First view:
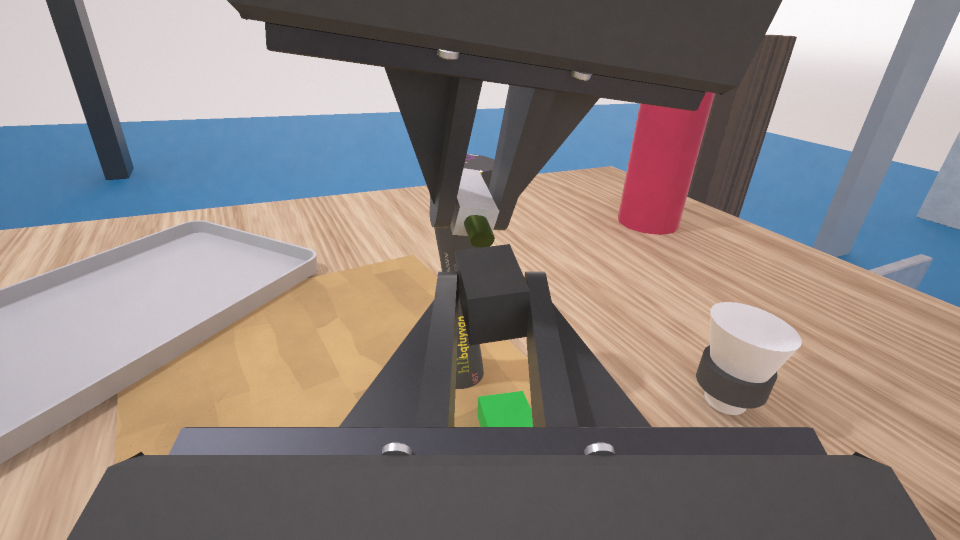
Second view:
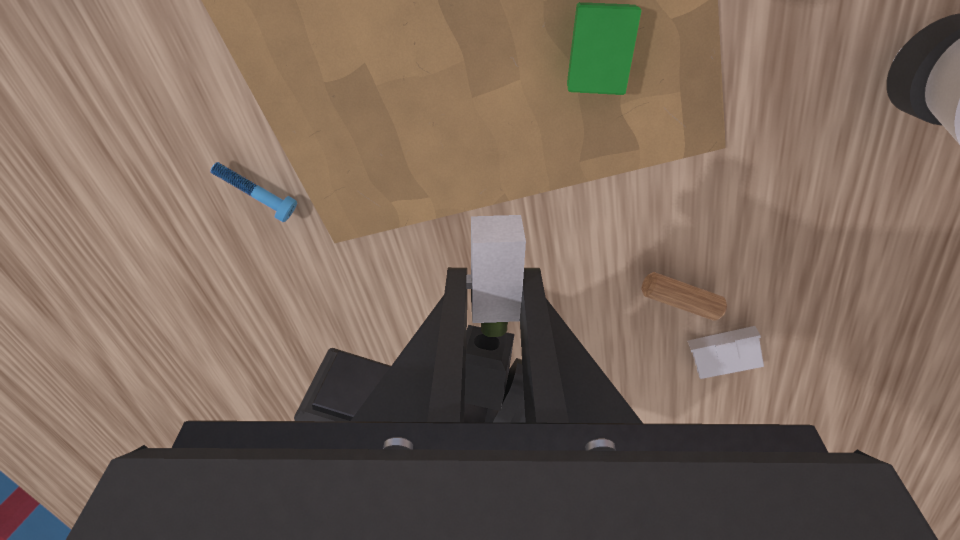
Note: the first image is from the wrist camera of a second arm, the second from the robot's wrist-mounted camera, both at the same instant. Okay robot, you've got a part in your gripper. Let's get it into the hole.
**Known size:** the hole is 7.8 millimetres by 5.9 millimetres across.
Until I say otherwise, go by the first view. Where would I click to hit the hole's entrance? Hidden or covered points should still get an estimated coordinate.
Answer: (481, 266)

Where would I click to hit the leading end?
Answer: (482, 240)

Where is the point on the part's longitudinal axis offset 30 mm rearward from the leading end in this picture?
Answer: (463, 190)

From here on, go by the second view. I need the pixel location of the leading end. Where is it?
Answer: (494, 329)

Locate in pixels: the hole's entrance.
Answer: (487, 342)

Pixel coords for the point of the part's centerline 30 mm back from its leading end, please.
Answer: (496, 250)

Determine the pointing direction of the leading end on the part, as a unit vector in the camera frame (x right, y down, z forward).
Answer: [0.00, 0.72, 0.70]

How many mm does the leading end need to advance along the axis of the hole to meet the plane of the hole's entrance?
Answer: 9.3 mm

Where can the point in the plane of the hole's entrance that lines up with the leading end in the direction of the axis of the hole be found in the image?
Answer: (491, 350)

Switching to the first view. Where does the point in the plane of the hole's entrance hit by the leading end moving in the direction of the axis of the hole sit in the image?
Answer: (488, 257)

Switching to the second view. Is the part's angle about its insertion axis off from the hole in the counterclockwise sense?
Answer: Yes.

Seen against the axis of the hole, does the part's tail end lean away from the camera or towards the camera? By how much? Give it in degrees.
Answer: Towards, 3 degrees

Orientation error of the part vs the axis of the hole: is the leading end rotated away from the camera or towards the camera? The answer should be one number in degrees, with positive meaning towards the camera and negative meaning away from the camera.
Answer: -3

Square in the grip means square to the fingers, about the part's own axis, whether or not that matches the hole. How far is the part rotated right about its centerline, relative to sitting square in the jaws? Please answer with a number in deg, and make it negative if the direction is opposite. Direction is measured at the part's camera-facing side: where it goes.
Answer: 3

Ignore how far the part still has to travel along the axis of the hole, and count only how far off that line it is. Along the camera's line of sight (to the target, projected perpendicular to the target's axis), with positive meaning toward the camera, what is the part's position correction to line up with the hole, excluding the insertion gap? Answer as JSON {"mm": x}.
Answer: {"mm": -2.9}

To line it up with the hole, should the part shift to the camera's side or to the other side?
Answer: the other side

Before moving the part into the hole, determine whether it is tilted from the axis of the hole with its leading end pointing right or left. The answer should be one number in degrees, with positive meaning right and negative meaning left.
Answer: 2

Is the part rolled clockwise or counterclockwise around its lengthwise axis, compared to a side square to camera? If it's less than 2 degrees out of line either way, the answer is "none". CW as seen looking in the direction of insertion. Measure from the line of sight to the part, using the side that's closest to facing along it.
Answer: Counterclockwise

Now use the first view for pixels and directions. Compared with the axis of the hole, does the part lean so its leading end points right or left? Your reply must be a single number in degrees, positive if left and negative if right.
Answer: -1

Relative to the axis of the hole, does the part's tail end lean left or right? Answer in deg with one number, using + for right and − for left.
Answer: -1
